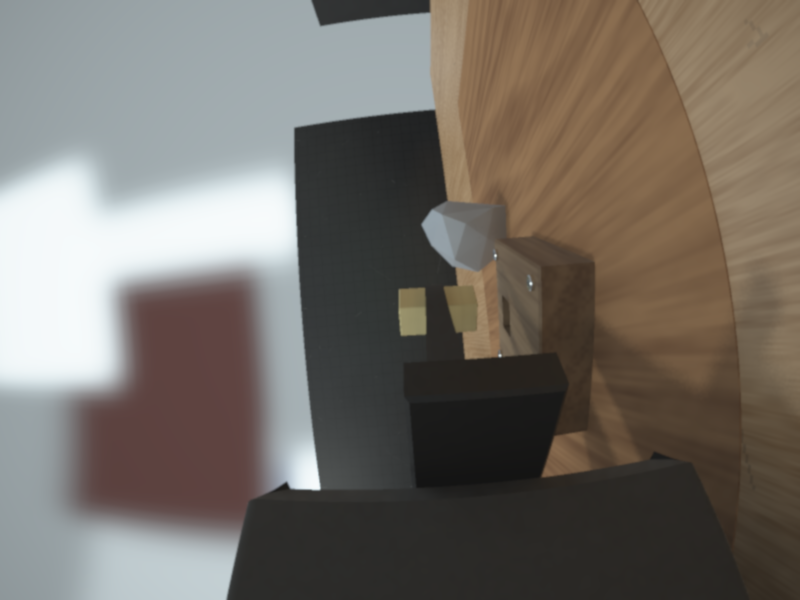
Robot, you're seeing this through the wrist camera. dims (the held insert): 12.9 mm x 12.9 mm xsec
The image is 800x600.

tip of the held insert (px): (474, 307)
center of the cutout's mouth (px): (506, 315)
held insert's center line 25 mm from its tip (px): (408, 311)
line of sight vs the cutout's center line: 78.9°
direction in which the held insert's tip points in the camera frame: [1.00, -0.06, -0.04]
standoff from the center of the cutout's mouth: 11.9 mm
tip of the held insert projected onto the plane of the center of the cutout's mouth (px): (505, 304)
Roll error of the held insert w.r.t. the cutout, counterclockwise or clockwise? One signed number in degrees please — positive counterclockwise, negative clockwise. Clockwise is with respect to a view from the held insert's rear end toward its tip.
-19.2
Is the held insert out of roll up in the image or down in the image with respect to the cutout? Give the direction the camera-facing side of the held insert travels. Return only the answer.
down
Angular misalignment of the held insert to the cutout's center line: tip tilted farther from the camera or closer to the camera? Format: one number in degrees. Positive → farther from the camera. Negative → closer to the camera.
0.7
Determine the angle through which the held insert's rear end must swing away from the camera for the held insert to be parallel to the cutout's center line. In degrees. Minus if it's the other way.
0.7
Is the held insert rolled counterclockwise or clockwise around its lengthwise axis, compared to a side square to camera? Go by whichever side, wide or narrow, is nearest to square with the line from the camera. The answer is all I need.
clockwise
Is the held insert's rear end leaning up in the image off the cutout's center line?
yes
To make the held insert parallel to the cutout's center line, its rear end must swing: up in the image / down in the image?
down
